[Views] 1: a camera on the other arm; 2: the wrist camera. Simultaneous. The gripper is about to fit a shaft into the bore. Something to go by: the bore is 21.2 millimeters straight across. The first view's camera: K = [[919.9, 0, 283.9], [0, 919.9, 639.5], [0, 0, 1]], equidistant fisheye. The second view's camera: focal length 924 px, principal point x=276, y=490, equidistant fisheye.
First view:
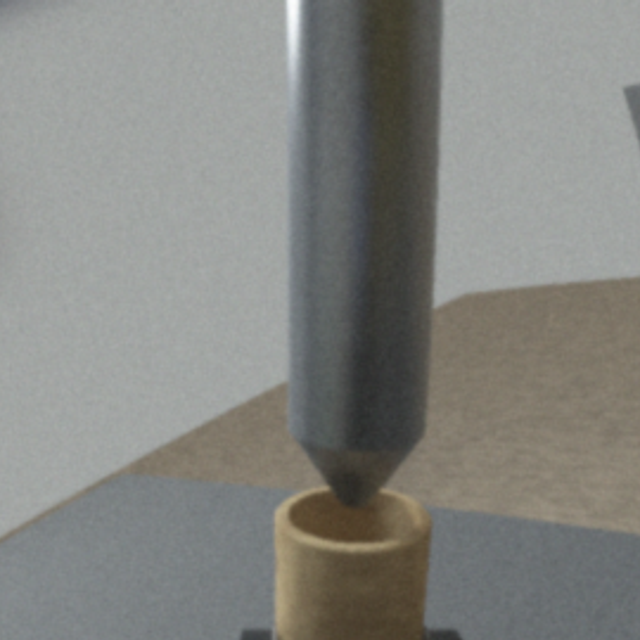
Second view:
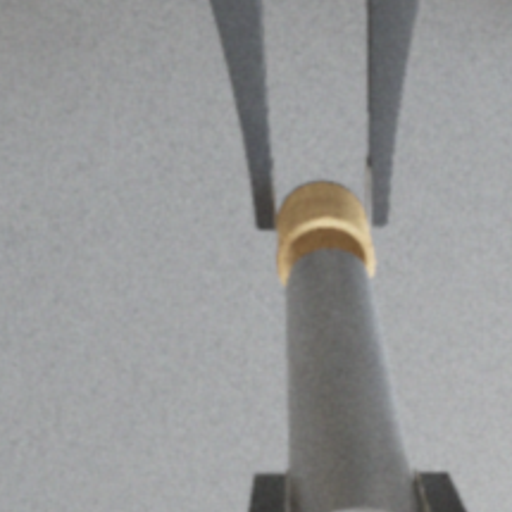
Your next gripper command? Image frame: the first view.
It's lined up and straight, so guide it straight in.
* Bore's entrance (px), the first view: x=354, y=514
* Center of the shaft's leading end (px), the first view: x=354, y=501
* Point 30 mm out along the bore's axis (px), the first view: x=360, y=328
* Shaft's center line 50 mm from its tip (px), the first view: x=362, y=178
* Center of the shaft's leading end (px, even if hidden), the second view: x=326, y=267
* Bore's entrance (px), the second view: x=325, y=264
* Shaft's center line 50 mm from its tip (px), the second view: x=337, y=366
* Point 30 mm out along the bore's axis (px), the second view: x=331, y=318
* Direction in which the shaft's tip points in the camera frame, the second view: [0.00, -0.61, 0.79]
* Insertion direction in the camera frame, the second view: [0.00, -0.62, 0.79]
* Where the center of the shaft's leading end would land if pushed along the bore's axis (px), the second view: x=325, y=263
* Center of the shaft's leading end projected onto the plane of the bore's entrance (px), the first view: x=354, y=514
